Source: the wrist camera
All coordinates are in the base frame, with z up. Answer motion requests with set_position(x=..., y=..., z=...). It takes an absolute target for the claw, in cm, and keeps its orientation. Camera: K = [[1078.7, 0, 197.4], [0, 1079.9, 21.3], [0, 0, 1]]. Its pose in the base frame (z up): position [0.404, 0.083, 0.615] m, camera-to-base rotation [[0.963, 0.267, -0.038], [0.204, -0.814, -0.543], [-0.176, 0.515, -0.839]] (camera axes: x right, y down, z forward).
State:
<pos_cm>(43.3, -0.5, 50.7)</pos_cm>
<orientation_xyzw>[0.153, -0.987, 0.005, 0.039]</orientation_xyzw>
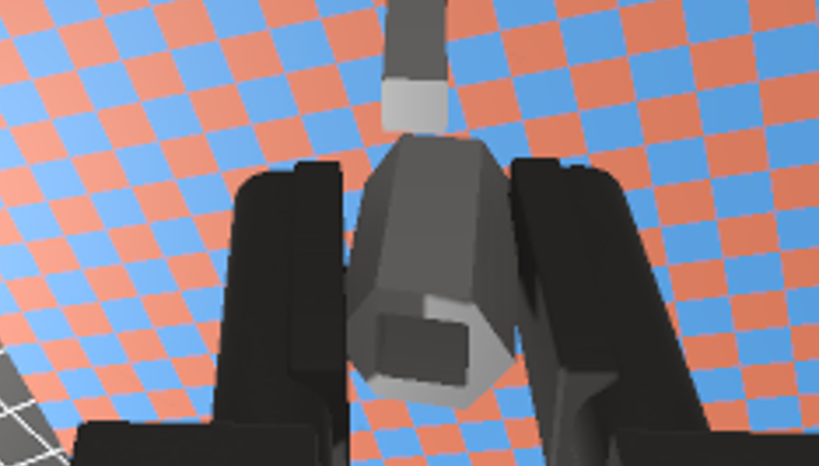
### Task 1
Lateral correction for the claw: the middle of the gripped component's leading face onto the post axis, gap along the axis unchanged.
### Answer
set_position(x=43.0, y=-0.8, z=50.7)
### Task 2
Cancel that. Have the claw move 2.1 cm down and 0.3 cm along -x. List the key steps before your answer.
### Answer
Now at (43.3, -0.5, 50.7)
Move by (-0.3, 0.0, -2.1)
x: 43.3 - 0.3 = 43.0
y: -0.5 + 0.0 = -0.5
z: 50.7 - 2.1 = 48.6
=> set_position(x=43.0, y=-0.5, z=48.6)
